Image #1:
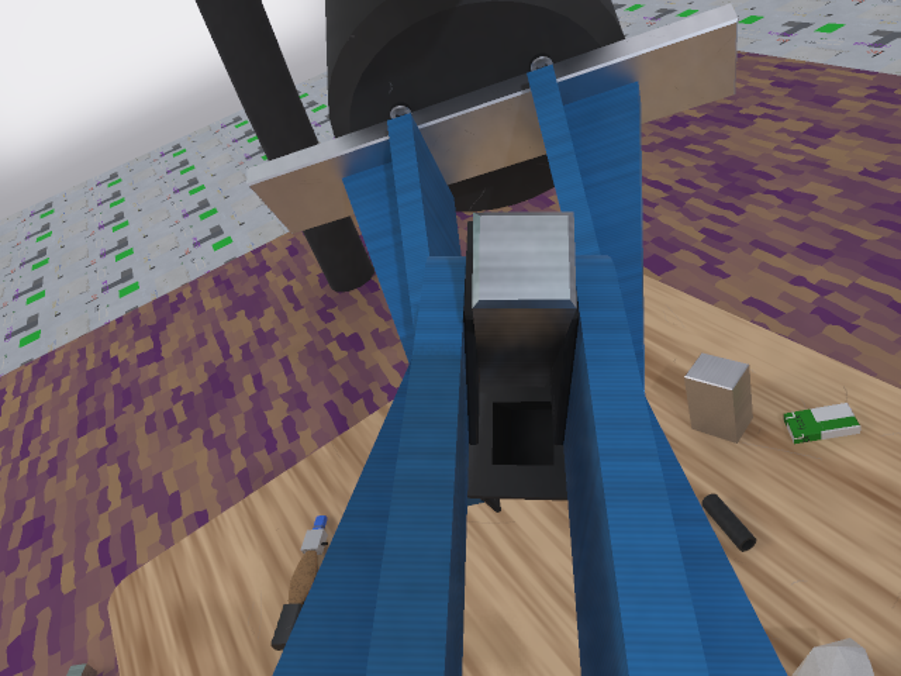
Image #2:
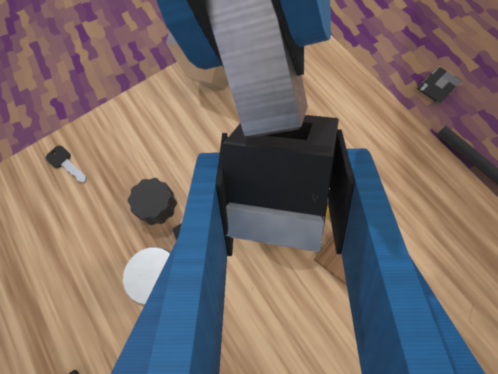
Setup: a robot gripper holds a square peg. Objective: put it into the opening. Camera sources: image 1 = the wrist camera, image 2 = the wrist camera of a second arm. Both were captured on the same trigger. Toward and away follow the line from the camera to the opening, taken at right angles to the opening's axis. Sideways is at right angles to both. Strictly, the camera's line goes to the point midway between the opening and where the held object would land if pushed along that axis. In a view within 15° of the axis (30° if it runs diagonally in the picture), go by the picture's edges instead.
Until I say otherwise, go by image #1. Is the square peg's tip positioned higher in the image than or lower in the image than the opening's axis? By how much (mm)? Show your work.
Leading end at [512, 356], opening at [522, 433]
Gap along the axis ≈ 5.2 mm
Pushed straight in, it lands at [520, 362]
Its miss has a component of 63.0 px toward the top of the picture
Scale that way ≈ 6.07 px/mm
Offset = 63.0 / 6.07 = 10.4 mm
So: higher, 10.4 mm

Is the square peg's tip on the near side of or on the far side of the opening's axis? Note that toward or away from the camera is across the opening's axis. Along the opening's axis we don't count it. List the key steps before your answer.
Image #1: leading end at [512, 356], opening at [522, 433]
Image #2: leading end at [278, 124], opening at [285, 128]
Let g be the gap along the axis, d the offset away from image #1's camera, and s the offset downward in image #1
s ≈ -10.4 mm
In image #1 it looks 4.7 mm out along the axis: 0.25 g + 0.95 d + 0.18 s = 4.7
In image #2 it looks 0.7 mm out along the axis: 0.94 g - 0.2 d + 0.29 s = 0.7
Solving: g = 5.1 mm, d = 5.6 mm
So: far side

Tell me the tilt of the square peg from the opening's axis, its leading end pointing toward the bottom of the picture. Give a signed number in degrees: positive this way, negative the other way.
9

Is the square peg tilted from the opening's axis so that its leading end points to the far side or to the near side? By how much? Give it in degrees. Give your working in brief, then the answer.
Leading end at [512, 356]
30 mm back along its center line: [518, 301]
If it were straight, that would be at [448, 313]
The difference has a component of 54.4 px to the near side
At about 7.85 px/mm, that's 54.4 / 7.85 = 6.9 mm
Its tail end leans asin(6.9 / 30) = 13° that way, so its leading end points to the far side
So: far side, 13 deg
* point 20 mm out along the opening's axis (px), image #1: [487, 423]
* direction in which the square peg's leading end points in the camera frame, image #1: [0.04, 0.24, 0.97]
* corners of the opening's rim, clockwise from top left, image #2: [267, 118], [312, 123], [307, 140], [256, 134]
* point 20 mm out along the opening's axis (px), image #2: [292, 27]
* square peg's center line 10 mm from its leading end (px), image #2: [264, 68]
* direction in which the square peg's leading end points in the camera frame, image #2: [0.26, 0.85, 0.46]
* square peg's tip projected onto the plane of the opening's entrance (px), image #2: [276, 150]
